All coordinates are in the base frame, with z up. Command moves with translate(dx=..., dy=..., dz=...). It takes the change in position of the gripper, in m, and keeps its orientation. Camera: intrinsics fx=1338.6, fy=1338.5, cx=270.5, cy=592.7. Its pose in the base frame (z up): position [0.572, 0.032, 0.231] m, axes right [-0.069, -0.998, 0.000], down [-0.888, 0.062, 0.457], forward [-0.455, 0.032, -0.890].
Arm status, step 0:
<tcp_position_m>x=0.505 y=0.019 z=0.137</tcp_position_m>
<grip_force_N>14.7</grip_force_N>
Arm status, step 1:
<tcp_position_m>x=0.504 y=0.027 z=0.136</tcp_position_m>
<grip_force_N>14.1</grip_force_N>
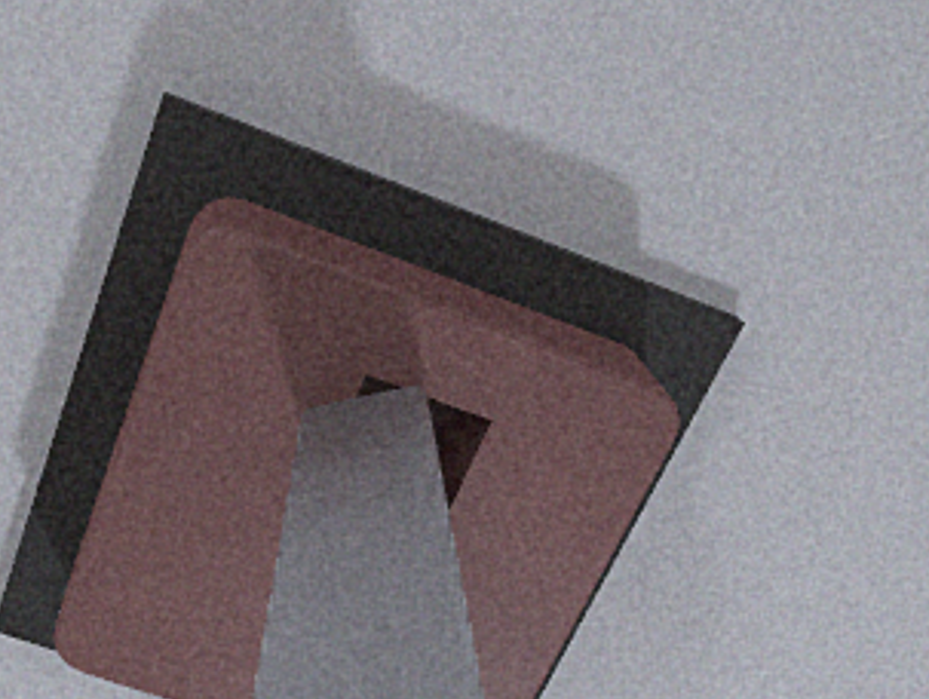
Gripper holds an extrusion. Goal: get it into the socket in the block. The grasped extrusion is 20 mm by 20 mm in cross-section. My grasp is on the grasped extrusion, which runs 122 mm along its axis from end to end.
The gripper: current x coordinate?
0.504 m
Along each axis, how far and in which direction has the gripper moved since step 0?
x=-0.001 y=0.008 z=-0.001
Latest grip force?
14.1 N
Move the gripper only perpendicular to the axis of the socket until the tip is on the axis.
translate(dx=-0.002, dy=-0.005, dz=0.000)
